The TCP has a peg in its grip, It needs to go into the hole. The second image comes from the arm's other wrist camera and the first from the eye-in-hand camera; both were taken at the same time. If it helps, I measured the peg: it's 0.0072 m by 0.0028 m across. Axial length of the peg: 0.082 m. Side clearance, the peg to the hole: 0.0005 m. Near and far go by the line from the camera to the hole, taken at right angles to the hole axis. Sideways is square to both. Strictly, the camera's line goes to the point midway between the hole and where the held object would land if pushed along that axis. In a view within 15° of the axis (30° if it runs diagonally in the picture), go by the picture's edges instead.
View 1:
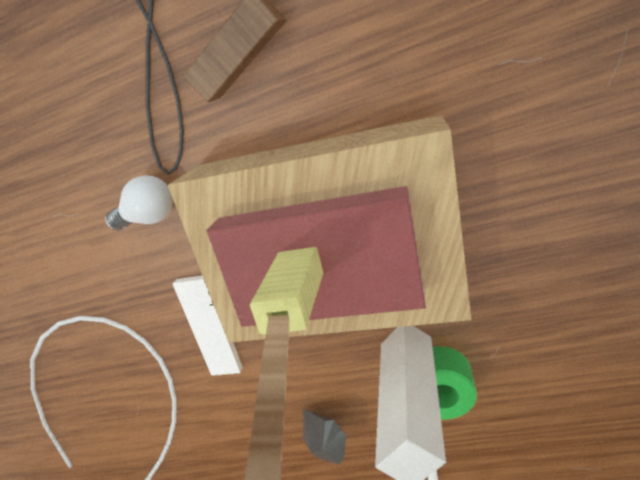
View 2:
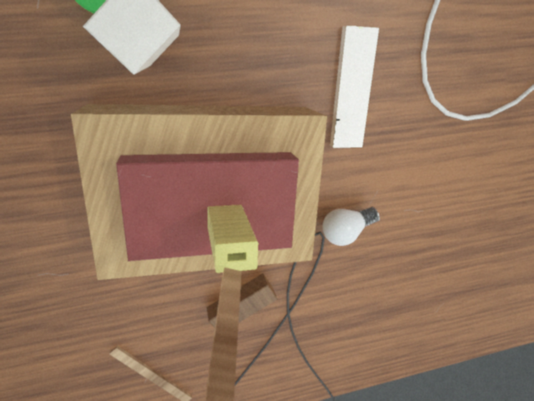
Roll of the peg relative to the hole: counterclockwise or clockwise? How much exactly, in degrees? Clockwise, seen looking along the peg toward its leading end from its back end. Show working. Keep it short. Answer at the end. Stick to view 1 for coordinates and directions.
Across its leading end, its midline runs from (268, 319) to (289, 319)
Matched to the hole, that would run from (268, 321) to (289, 317)
So it's rolled about 13° clockwise
So: Clockwise, 13°
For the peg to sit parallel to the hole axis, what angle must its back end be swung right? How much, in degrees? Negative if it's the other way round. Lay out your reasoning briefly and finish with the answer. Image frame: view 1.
Leading end at (279, 319)
50 mm back along its center line: (267, 439)
If it were straight, that would be at (226, 445)
The difference has a component of 34.7 px right
At about 4.3 px/mm, that's 34.7 / 4.3 = 8.1 mm
Its back end leans asin(8.1 / 50) = 9° that way, so its leading end points left
So: -9
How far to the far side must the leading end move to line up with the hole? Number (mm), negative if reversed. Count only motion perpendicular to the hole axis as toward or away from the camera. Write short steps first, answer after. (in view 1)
View 1: leading end at (279, 319), hole at (278, 316)
View 2: leading end at (232, 271), hole at (236, 257)
Let g be the gap along the axis, d the offset away from view 1's camera, and s the offset to the right in view 1
s ≈ 0.7 mm
In view 1 it looks 0.7 mm out along the axis: 0.62 g + 0.78 d = 0.7
In view 2 it looks 5.1 mm out along the axis: 0.54 g - 0.55 d - 0.64 s = 5.1
Solving: g = 6.2 mm, d = -4.0 mm
So: +4.0
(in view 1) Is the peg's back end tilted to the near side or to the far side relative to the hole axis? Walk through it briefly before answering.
If it were straight, the peg would be seen about 39° from end-on
It's seen about 33° from end-on
Its back end leans 39 - 33 = 6° to the near side, so its leading end points to the far side
So: Near side
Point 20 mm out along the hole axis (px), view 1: (262, 353)
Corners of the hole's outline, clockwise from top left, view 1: (266, 313), (287, 311), (290, 319), (268, 321)
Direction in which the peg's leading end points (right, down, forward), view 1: [-0.03, -0.38, 0.92]
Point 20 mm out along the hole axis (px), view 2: (245, 285)
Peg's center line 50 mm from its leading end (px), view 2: (221, 373)
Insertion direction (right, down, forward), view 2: [-0.23, -0.37, 0.90]
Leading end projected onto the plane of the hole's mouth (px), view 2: (230, 263)
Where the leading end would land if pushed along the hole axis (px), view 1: (283, 308)
